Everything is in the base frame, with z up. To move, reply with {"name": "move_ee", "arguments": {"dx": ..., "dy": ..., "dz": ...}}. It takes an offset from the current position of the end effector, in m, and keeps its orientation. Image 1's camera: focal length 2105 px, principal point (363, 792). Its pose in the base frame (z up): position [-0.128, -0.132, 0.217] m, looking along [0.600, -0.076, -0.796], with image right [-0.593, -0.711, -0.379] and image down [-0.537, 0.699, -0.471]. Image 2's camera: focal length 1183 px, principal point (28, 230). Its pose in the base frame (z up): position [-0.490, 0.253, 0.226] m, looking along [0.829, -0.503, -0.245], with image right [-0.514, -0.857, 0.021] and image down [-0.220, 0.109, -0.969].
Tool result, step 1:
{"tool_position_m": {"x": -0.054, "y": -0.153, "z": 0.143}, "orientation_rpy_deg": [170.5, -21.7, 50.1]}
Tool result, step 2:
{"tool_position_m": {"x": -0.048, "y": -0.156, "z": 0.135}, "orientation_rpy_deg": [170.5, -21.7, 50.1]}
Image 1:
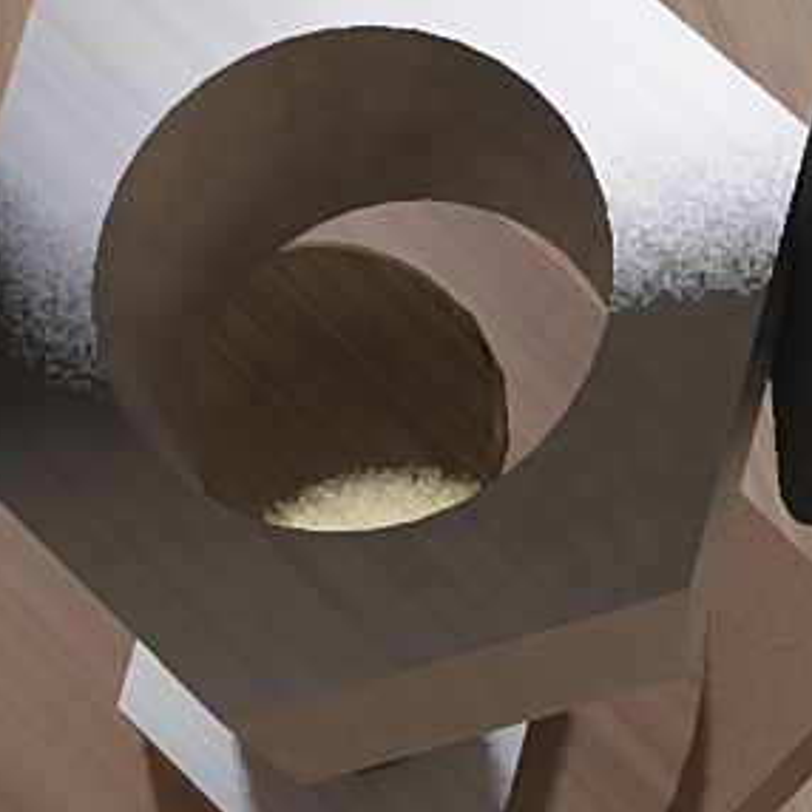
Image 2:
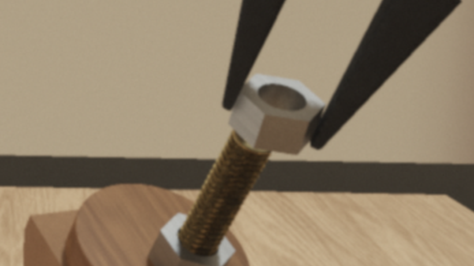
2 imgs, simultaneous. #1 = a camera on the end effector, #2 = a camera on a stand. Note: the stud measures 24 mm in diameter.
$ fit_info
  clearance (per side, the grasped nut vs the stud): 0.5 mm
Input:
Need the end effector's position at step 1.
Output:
{"x": -0.054, "y": -0.153, "z": 0.143}
